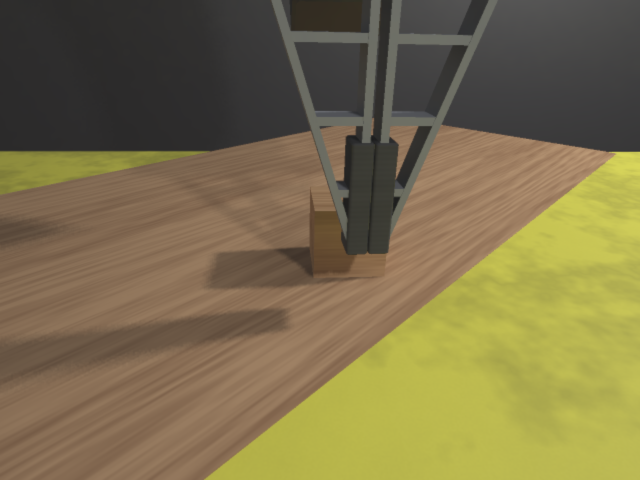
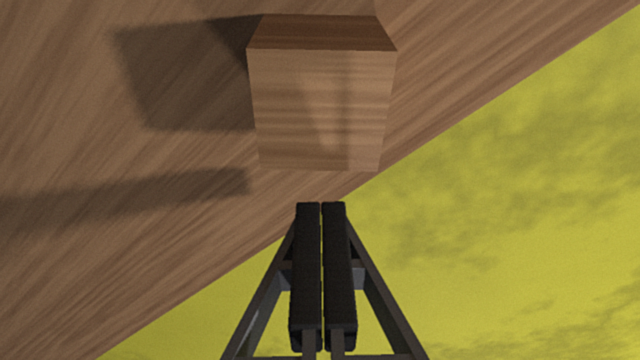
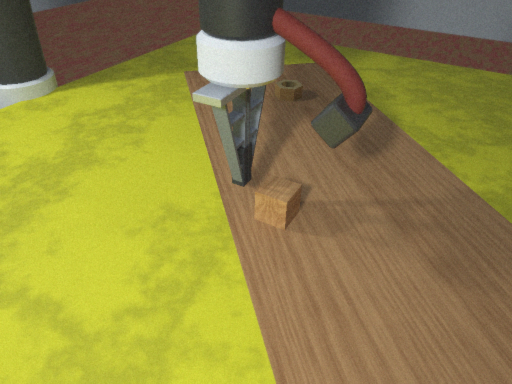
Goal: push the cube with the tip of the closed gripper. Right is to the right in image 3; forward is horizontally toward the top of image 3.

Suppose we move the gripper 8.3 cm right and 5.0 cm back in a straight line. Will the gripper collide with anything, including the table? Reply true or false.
true
